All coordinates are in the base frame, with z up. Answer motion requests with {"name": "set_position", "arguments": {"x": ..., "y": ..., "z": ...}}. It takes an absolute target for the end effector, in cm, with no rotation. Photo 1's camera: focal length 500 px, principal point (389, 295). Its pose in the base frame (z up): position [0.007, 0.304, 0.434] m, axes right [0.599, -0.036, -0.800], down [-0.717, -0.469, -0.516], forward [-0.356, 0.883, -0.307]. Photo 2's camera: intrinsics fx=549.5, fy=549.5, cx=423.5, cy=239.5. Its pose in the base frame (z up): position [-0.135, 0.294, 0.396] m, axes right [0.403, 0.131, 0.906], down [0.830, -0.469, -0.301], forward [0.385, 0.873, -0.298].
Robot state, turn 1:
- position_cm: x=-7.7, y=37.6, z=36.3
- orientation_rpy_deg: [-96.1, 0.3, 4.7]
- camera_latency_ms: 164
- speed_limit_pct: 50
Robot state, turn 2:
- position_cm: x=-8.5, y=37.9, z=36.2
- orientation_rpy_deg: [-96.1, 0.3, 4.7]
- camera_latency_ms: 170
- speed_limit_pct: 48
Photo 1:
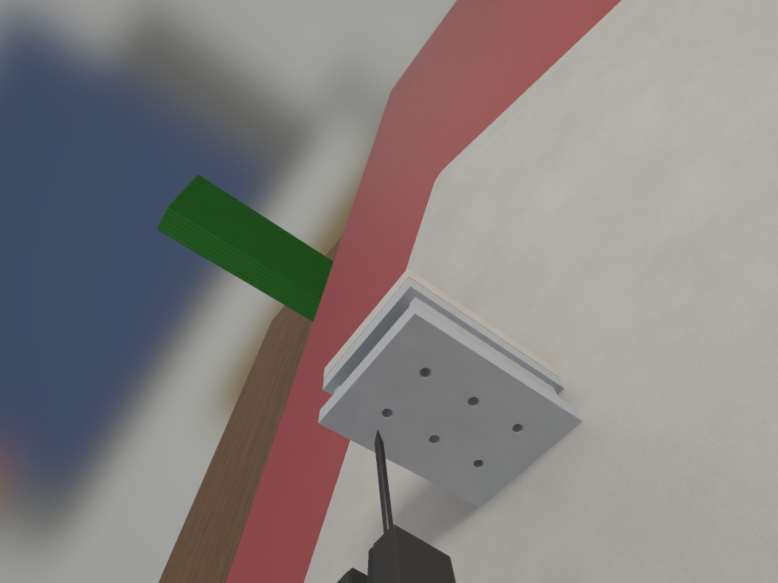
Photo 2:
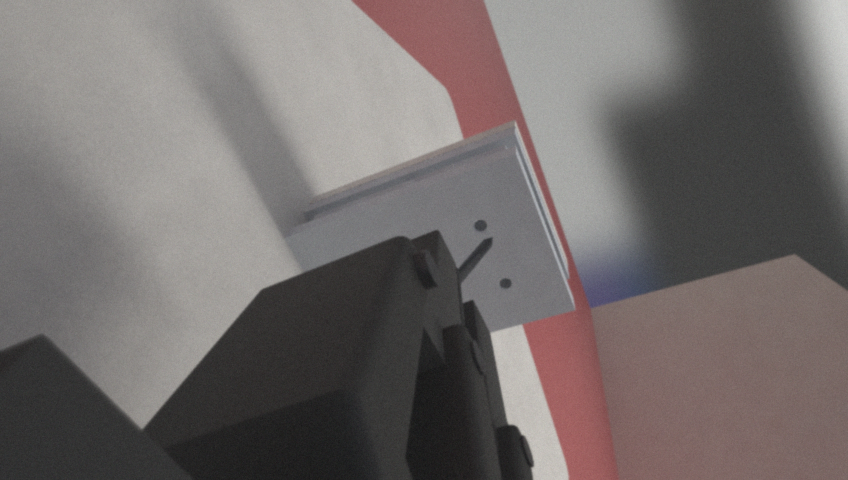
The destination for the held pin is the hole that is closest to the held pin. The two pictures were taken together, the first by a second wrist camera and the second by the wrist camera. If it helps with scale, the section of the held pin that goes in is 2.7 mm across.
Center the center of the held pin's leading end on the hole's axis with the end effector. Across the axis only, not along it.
{"name": "set_position", "arguments": {"x": -8.5, "y": 37.9, "z": 35.8}}
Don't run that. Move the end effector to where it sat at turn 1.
{"name": "set_position", "arguments": {"x": -7.7, "y": 37.6, "z": 36.3}}
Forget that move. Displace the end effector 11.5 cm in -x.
{"name": "set_position", "arguments": {"x": -20.0, "y": 37.9, "z": 36.2}}
